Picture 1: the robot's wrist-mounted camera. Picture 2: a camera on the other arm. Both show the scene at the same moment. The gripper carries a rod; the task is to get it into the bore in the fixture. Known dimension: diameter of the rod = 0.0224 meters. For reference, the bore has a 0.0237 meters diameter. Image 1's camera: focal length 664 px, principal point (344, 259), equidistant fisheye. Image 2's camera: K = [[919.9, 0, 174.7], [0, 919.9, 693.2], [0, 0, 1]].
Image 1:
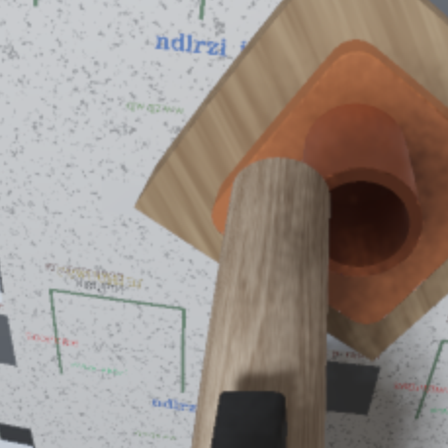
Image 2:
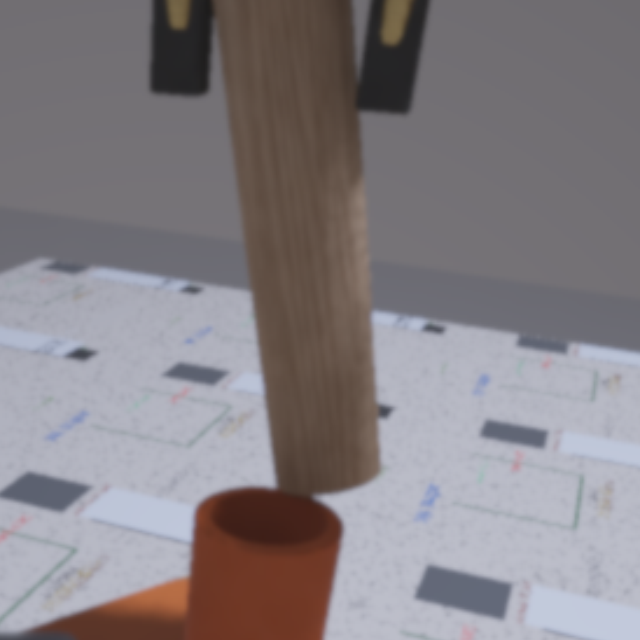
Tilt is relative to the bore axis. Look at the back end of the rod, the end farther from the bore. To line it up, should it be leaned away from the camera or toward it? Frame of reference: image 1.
Toward it
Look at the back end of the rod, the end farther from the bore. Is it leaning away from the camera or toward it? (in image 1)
Away
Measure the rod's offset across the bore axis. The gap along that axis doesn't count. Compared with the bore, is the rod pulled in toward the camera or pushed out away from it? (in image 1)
Pulled in
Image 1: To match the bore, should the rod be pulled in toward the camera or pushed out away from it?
Pushed out
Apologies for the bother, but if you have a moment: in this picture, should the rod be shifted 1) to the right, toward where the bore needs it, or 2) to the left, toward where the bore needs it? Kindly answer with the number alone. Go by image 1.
1
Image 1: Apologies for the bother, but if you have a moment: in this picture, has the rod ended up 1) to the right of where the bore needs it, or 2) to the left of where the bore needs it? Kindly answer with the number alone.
2
